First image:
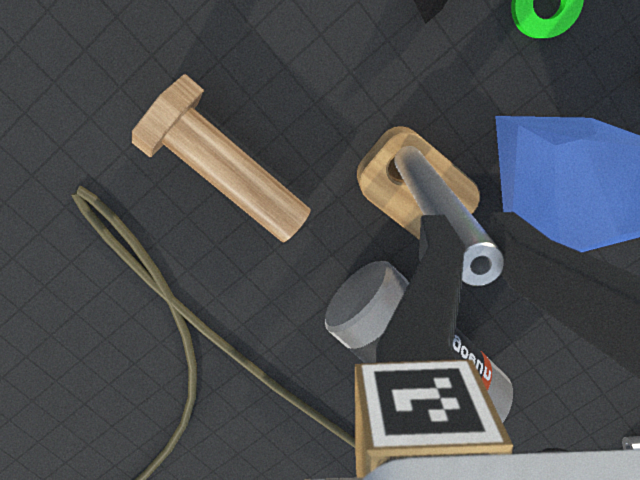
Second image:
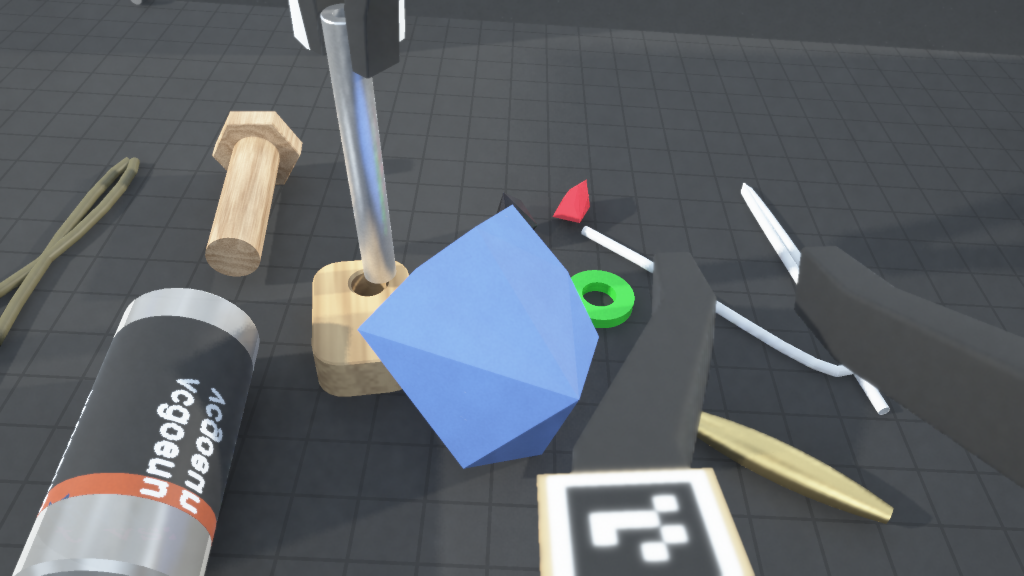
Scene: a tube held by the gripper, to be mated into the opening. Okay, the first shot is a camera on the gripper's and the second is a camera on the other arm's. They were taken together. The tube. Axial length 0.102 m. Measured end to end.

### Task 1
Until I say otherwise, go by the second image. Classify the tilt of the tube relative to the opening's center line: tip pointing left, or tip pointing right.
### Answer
Right

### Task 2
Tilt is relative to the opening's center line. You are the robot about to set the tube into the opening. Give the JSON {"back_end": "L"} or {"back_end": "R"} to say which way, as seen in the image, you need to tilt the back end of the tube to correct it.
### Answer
{"back_end": "R"}

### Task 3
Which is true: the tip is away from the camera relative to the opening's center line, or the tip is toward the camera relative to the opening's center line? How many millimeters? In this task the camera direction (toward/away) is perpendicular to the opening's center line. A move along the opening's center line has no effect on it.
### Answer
2 mm away

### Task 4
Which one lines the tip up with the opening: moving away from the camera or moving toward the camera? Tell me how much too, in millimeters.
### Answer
2 mm toward

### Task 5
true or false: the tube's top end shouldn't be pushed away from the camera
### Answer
false
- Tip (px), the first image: (408, 159)
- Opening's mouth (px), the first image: (403, 168)
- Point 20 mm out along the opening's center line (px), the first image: (411, 180)
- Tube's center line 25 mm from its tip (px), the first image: (419, 176)
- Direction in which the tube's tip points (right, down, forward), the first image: [-0.01, -0.40, 0.92]
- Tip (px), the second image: (380, 272)
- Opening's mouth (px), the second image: (368, 282)
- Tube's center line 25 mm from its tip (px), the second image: (372, 221)
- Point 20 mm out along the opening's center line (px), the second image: (364, 241)
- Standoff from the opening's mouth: 3 mm
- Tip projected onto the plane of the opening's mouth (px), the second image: (380, 277)
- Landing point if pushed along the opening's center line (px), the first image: (407, 158)
